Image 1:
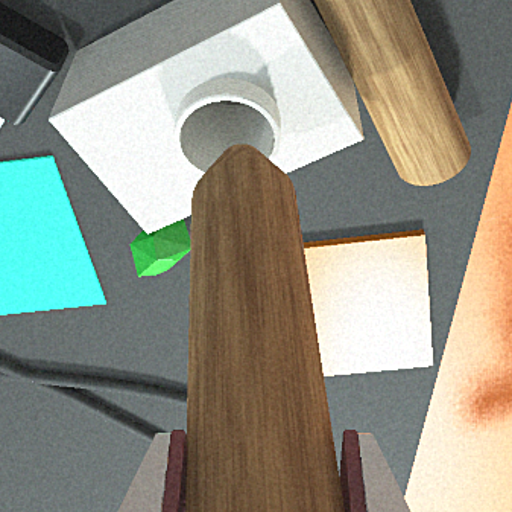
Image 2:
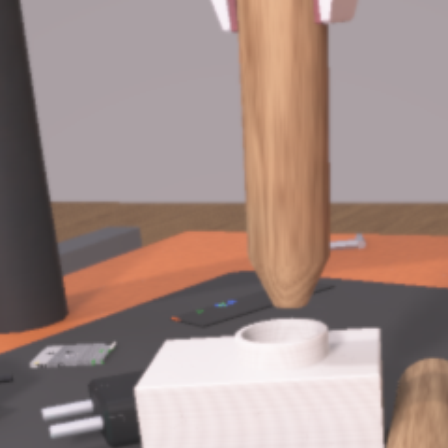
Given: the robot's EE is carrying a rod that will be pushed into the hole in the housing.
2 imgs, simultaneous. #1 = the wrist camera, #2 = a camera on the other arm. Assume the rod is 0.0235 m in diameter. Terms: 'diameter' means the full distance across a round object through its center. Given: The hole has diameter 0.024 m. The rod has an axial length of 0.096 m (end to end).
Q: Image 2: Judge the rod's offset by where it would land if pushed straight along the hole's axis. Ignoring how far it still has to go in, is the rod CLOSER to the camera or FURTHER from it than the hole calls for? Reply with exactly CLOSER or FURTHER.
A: CLOSER
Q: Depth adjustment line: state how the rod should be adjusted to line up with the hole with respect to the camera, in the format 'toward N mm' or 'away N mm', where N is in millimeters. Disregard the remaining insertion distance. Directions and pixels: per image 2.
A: away 1.8 mm
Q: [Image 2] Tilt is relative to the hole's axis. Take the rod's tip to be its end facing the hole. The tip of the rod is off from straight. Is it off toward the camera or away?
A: away
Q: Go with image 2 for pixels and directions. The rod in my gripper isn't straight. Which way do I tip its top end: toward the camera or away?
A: Away from the camera.
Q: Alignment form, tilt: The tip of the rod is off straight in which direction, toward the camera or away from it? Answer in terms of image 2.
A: The tip is off straight by 2° away from the camera.
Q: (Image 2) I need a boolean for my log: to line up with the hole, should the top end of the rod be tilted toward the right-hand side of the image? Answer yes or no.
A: no
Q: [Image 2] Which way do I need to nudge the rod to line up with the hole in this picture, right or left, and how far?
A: Left, 3.4 mm
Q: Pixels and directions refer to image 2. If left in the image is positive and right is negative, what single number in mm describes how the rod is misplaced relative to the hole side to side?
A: -3.4 mm
